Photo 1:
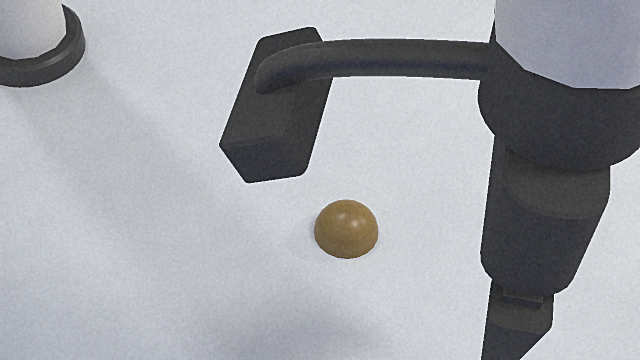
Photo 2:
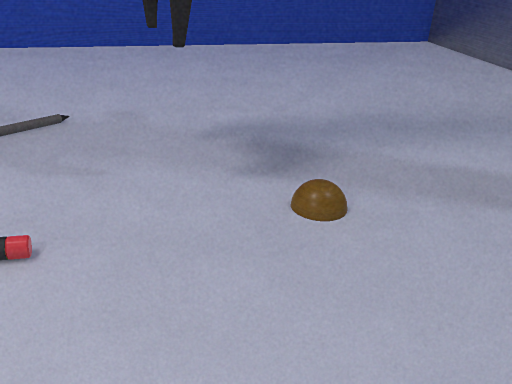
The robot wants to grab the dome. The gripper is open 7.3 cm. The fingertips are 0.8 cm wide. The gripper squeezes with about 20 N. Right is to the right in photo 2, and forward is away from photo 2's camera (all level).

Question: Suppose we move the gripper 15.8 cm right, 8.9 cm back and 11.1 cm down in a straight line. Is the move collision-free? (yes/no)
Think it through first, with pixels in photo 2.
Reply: Path of the gripper's tip: [164, 36] to [354, 217]
Height above the table: 11.6 cm to 0.6 cm
After 19.4 cm, a finger hits the dome at [311, 181].
Answer: no
